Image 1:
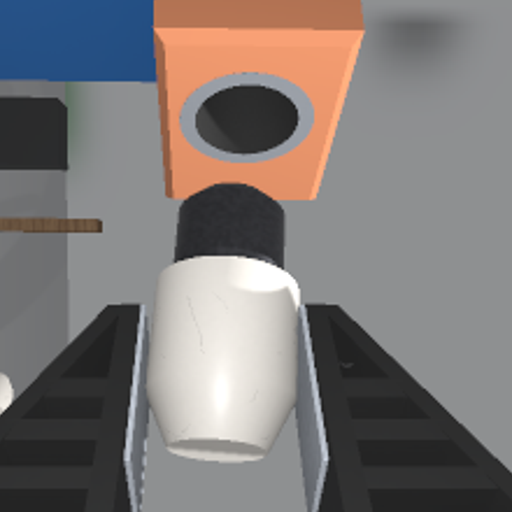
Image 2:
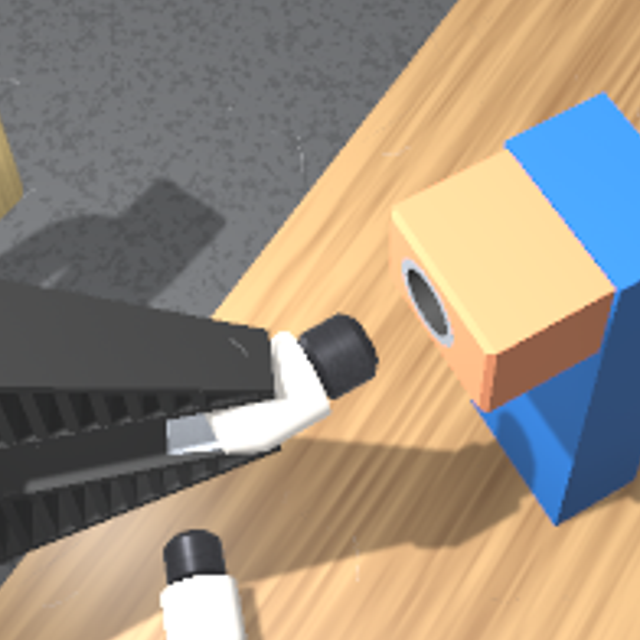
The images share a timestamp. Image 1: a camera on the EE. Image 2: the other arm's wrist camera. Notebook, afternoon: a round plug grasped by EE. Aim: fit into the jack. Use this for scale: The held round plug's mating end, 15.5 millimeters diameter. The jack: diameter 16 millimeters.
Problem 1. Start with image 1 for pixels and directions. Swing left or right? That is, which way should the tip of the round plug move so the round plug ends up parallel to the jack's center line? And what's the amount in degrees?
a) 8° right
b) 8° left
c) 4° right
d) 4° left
d

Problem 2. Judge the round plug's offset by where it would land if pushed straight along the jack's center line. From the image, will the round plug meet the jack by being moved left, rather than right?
No

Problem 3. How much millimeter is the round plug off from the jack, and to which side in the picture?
2.4 mm to the left

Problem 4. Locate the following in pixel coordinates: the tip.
(232,204)

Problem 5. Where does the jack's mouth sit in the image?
(246,121)

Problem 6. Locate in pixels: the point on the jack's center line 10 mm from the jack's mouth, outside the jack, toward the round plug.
(248,175)

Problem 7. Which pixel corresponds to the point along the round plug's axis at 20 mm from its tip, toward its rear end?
(224,330)

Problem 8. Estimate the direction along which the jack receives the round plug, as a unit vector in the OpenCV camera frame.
[0.00, -0.92, 0.39]

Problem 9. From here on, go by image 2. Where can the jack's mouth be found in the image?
(427,302)

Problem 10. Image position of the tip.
(365,339)

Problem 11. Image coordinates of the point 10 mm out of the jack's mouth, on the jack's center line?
(386,324)

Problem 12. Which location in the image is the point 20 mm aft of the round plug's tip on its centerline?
(282,386)

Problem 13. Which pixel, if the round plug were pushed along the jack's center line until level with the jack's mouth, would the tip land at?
(426,307)

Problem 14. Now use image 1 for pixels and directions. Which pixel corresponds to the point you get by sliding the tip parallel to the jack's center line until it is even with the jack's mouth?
(231,121)

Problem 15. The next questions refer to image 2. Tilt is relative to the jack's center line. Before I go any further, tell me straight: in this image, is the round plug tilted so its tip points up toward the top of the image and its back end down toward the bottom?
Yes
